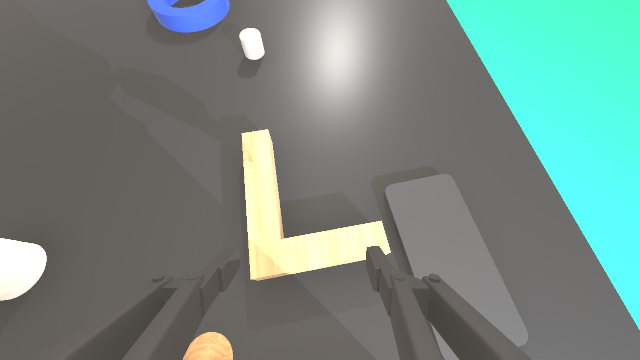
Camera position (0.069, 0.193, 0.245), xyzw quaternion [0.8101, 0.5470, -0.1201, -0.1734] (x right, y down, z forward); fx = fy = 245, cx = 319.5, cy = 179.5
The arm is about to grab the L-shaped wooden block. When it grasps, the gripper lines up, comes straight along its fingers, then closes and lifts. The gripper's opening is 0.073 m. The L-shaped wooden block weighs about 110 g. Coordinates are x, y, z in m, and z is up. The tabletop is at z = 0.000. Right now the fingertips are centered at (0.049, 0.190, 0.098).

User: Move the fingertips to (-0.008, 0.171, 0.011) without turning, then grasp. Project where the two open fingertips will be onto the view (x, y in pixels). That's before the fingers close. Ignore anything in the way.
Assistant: (232, 220) and (307, 220)

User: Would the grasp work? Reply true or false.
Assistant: false
